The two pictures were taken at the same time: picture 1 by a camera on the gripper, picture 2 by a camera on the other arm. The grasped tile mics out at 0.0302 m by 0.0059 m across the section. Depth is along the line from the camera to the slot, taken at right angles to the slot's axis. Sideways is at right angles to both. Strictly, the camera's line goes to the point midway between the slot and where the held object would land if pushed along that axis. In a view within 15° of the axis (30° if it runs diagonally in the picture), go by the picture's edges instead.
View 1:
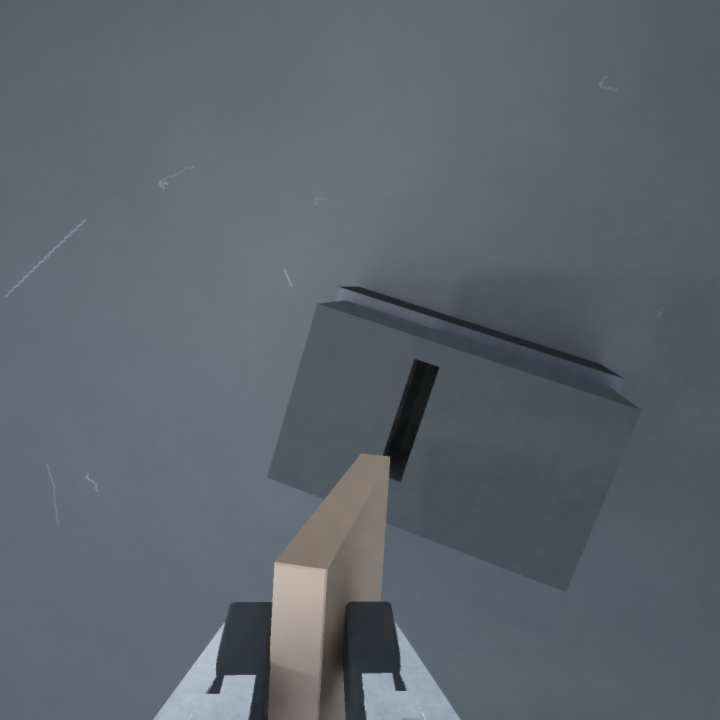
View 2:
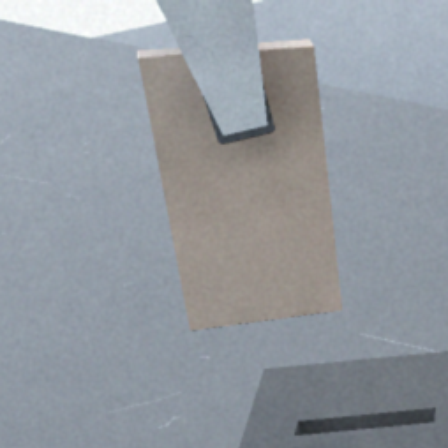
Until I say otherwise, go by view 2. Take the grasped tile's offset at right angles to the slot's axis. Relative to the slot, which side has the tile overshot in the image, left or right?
Left
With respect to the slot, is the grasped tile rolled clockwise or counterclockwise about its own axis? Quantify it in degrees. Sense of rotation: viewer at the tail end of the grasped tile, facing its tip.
14.4 deg counterclockwise
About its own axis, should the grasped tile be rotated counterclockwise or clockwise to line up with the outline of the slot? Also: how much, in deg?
14.4 deg clockwise
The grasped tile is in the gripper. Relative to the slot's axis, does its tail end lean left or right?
right
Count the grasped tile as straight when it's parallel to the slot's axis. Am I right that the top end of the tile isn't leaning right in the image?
No
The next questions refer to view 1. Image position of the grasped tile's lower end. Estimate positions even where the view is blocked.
[370, 528]
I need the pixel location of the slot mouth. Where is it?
[407, 421]
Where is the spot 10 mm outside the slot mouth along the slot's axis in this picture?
[402, 431]
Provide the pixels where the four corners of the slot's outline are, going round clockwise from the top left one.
[414, 358], [439, 366], [400, 482], [376, 473]
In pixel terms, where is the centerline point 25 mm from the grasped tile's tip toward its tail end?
[345, 585]
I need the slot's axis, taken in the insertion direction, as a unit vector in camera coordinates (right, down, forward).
[0.20, -0.13, 0.97]
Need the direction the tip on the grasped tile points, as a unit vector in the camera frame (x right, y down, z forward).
[0.18, -0.06, 0.98]
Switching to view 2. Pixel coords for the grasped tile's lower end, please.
[266, 315]
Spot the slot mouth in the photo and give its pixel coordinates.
[365, 421]
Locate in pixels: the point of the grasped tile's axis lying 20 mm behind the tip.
[252, 221]
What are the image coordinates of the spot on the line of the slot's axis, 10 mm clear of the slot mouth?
[358, 382]
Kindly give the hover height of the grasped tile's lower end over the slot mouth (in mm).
28.0
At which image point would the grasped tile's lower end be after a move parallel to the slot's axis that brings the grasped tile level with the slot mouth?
[292, 430]
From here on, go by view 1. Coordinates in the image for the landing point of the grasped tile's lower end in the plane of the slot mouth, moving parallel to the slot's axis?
[391, 481]
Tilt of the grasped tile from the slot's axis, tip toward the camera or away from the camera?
away
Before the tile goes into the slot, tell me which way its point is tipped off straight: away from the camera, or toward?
Away
